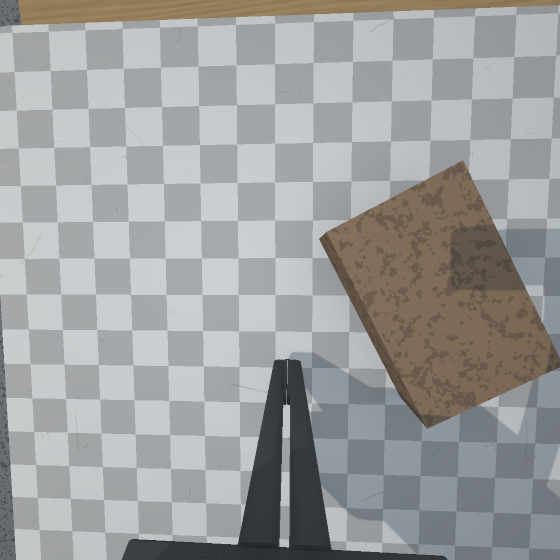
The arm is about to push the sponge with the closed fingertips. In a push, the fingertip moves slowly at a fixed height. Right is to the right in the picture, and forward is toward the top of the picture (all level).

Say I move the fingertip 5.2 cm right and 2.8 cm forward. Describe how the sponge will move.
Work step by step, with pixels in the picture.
The push goes from [287, 363] to [391, 309].
In the picture, it goes mostly right.
The center of mass is at [427, 294].
The push's line passes through the center of mass.
Pushing right, through the center of mass, slides it with almost no turn.
Answer: It slides along with almost no turn.
